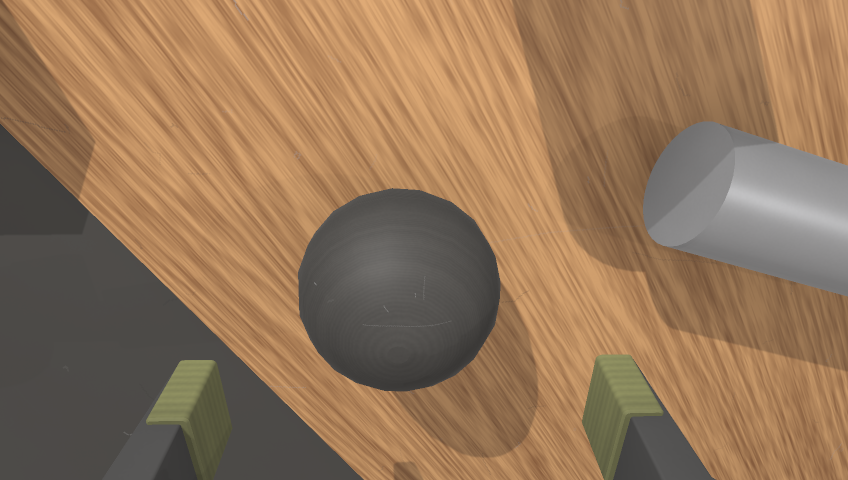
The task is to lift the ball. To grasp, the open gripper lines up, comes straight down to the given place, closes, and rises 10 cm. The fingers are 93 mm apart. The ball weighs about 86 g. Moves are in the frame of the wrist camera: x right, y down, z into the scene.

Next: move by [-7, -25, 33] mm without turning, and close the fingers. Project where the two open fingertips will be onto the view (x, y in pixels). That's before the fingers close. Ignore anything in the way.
[243, 285] and [533, 283]

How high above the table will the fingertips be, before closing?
34 mm

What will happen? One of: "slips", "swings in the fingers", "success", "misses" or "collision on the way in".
success

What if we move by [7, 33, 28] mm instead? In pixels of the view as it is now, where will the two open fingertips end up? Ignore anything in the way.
[282, 473] and [580, 467]

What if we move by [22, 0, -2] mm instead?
[312, 397] and [676, 391]

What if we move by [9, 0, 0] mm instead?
[260, 395] and [622, 390]

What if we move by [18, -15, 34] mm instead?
[323, 316] and [610, 313]

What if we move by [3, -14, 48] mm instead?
[289, 313] and [553, 310]
